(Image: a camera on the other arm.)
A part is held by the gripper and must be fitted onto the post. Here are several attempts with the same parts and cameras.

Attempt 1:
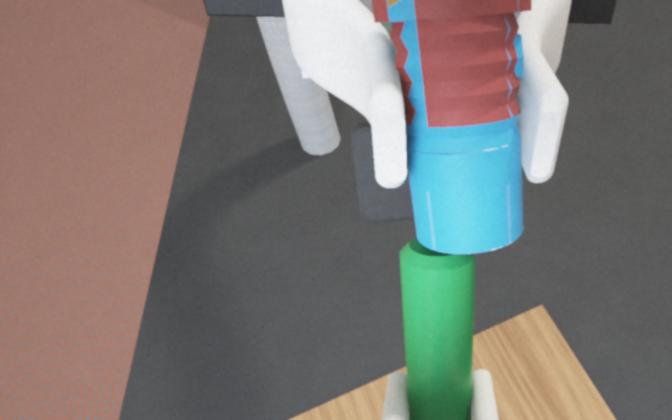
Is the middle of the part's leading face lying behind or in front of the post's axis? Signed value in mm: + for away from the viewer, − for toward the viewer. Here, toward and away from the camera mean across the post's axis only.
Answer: 1.0

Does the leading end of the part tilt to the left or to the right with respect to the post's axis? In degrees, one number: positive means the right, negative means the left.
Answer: 5

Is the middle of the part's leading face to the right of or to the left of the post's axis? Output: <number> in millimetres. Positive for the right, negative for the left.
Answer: 5.8

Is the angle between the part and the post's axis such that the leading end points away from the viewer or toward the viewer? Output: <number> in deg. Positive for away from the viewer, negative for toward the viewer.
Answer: -1

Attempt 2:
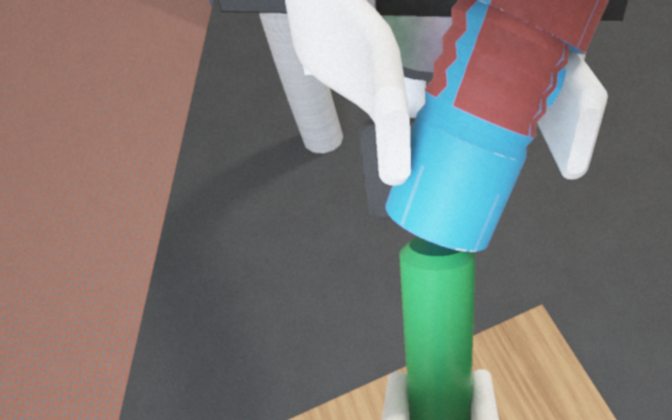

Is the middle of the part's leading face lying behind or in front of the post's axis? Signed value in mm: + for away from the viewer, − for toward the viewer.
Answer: 0.0

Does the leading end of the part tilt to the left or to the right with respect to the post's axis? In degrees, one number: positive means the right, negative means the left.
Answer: -21

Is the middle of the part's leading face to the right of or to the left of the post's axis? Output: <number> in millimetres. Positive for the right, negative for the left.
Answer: 0.0

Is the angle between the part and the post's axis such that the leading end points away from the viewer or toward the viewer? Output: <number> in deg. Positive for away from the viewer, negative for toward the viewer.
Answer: -4

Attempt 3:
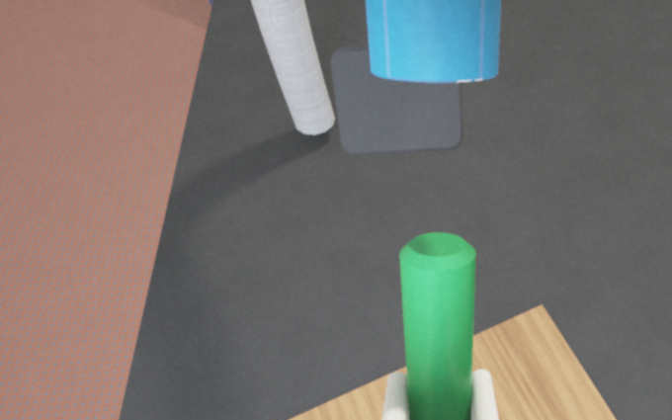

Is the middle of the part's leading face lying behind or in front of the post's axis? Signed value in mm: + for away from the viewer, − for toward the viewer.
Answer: 0.0

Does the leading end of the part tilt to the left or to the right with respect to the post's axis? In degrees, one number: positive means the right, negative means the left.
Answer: 0

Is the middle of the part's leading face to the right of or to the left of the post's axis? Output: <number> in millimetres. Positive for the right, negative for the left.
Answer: 0.0

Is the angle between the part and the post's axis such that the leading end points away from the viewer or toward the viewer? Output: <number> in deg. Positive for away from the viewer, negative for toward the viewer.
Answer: 0

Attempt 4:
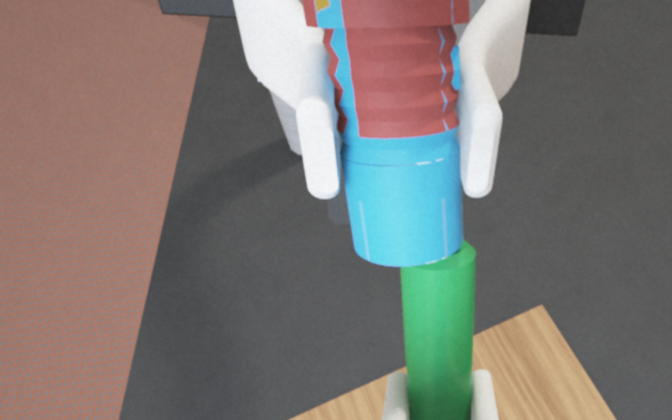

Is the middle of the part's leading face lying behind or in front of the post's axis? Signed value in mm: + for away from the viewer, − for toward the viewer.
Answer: -0.6

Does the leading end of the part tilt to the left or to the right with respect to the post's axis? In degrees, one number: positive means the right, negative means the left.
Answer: 2

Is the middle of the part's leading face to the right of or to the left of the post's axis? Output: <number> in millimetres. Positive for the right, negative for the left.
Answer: -5.0

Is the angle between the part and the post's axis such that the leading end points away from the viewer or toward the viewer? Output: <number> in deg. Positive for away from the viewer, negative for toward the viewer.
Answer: 0

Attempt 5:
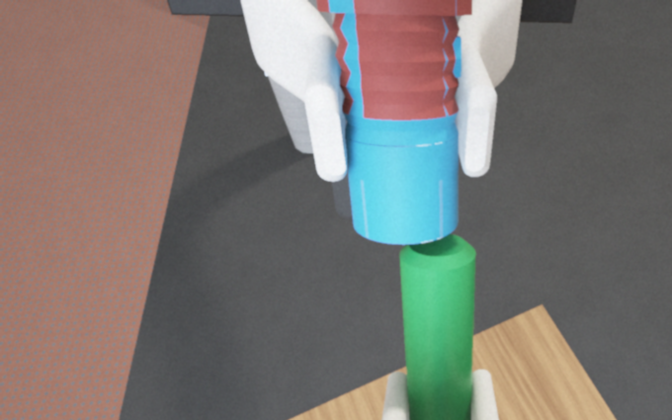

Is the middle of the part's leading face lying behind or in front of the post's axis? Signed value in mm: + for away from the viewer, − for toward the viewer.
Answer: 5.1

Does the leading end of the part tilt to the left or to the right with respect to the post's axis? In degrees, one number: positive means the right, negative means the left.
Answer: 0

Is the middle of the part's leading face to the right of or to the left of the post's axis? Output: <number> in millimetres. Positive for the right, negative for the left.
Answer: -5.5

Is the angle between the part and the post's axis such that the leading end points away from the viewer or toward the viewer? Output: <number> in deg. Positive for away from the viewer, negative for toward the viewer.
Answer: 0
